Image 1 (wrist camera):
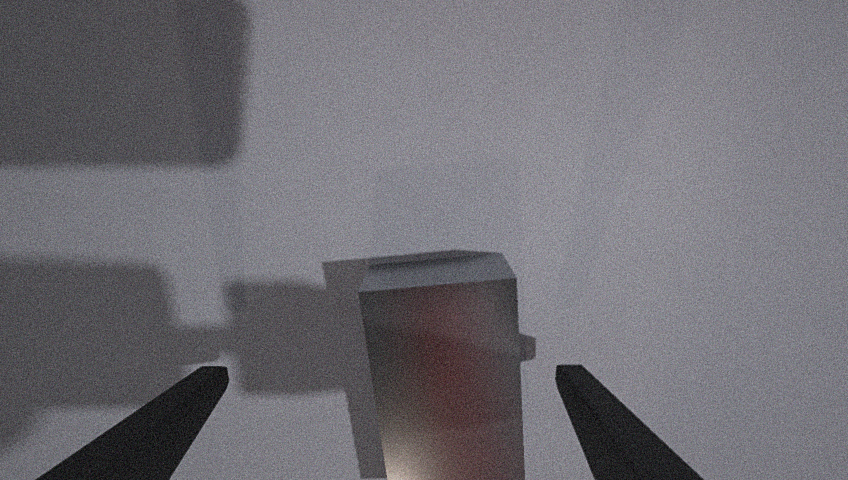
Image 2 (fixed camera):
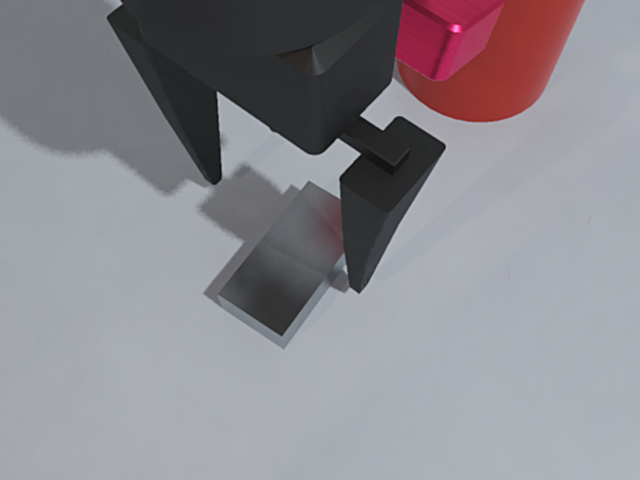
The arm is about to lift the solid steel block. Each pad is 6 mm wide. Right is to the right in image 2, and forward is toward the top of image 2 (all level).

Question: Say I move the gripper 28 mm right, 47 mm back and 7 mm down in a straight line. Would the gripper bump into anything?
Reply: Yes.
